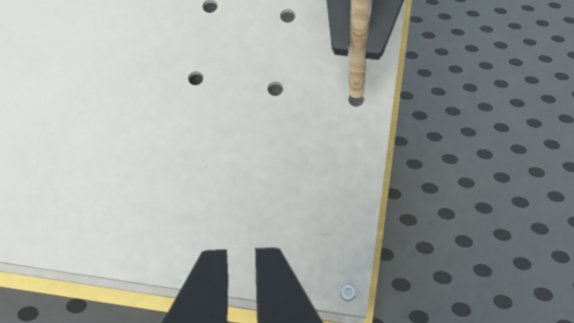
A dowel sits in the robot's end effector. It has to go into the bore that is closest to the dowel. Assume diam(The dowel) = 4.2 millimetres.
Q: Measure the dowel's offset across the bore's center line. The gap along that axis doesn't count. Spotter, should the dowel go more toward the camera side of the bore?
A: No
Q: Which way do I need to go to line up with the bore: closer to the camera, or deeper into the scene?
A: Deeper into the scene.
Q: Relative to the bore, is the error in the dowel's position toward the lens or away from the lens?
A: Toward the lens
